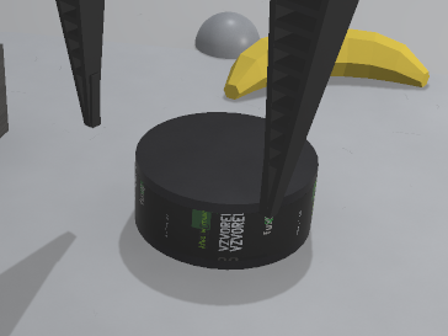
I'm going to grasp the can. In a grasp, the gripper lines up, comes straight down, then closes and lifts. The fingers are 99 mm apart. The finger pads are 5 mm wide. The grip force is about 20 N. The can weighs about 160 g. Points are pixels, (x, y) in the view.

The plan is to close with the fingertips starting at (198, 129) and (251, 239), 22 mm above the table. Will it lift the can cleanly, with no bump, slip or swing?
Yes.
